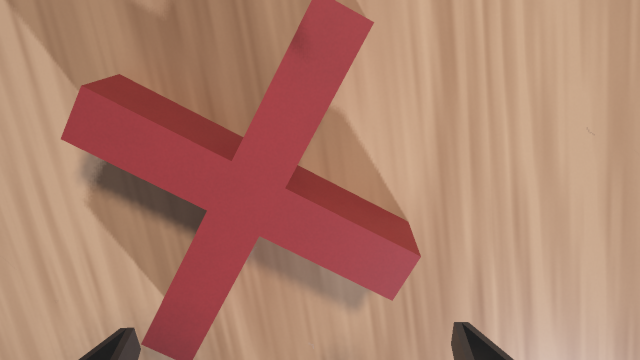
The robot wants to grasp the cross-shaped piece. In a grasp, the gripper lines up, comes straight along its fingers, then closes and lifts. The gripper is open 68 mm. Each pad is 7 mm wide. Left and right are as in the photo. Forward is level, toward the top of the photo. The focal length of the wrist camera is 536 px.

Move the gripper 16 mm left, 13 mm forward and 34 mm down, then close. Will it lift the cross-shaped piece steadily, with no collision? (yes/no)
no
